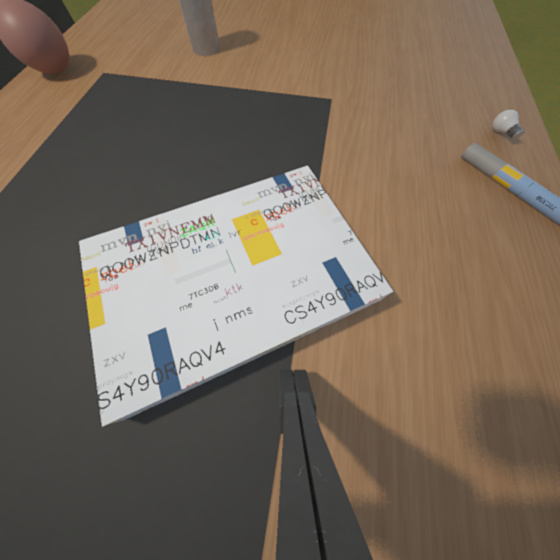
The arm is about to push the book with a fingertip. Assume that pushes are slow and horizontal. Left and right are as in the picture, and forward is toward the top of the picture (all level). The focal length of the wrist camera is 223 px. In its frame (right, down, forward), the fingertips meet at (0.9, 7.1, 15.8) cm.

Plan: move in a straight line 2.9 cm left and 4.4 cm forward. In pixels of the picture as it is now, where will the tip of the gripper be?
(254, 318)

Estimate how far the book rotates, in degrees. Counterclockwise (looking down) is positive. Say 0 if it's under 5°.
0

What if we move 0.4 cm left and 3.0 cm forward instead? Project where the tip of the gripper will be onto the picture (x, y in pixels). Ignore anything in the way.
(286, 337)

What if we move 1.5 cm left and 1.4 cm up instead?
(271, 380)
